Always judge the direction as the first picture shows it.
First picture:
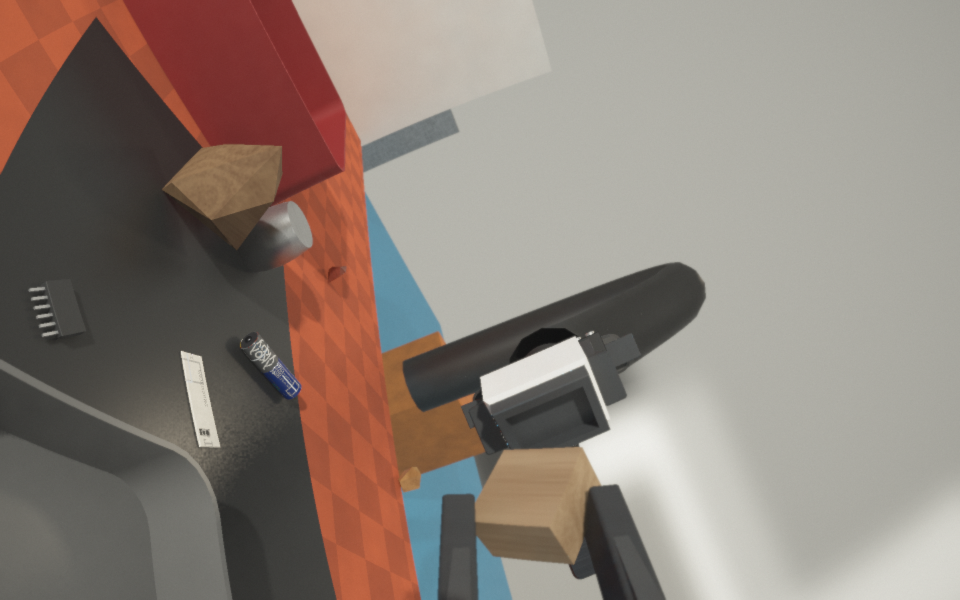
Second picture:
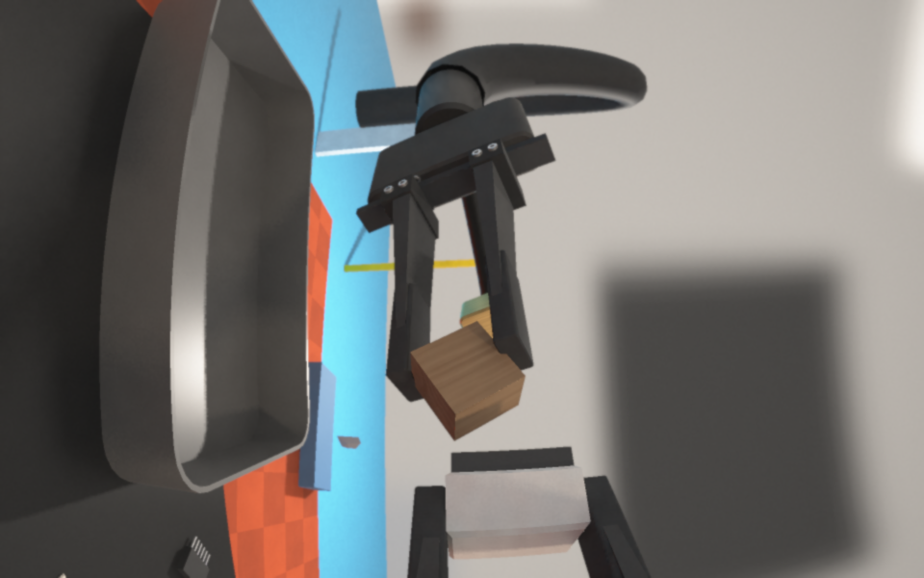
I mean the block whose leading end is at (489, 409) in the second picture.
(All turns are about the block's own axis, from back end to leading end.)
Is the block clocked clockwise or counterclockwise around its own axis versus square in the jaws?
counterclockwise
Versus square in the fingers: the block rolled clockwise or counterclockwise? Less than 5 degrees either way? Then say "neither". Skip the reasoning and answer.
counterclockwise
